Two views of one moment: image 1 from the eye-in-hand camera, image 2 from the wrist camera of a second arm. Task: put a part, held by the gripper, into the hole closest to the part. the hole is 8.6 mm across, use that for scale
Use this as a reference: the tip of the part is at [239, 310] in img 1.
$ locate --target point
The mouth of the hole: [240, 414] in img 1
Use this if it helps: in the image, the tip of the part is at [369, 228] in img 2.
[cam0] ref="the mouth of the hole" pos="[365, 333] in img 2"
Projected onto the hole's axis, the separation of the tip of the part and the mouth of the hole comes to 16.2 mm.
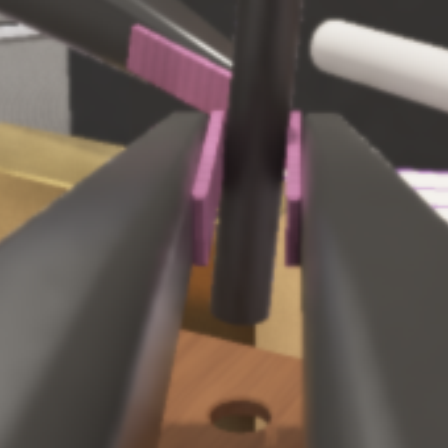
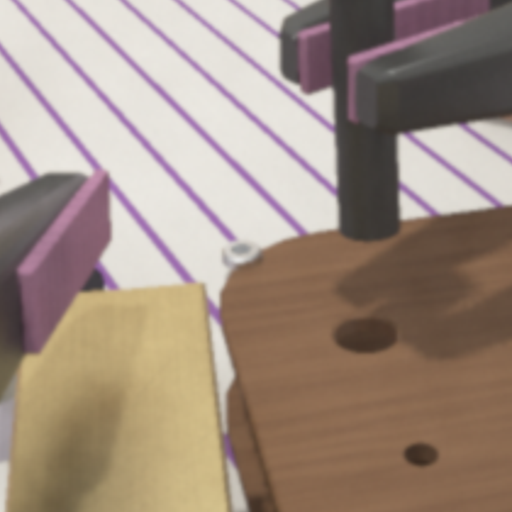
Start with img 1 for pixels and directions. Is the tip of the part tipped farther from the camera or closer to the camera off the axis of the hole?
farther
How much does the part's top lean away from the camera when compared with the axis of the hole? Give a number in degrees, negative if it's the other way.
-2.5
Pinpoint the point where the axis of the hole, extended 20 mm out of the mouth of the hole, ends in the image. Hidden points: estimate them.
[239, 281]
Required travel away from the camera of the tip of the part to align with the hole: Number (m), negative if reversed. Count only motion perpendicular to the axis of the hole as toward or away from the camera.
0.0008
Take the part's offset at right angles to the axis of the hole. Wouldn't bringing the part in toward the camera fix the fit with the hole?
No
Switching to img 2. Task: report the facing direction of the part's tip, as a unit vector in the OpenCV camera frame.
[0.04, 0.94, 0.33]
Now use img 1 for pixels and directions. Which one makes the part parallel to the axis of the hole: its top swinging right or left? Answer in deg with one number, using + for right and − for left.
-5.3
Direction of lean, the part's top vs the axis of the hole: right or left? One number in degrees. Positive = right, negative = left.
5.3
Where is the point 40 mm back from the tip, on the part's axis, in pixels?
[267, 26]
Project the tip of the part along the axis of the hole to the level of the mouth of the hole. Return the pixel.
[240, 417]
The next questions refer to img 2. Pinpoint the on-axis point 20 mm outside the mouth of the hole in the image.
[364, 204]
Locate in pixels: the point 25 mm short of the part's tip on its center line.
[363, 47]
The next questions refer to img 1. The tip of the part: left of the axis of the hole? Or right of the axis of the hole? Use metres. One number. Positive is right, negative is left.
0.0000
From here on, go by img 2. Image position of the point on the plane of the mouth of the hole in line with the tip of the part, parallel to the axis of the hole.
[370, 330]
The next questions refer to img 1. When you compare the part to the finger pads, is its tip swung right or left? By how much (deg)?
left, 5.4 deg
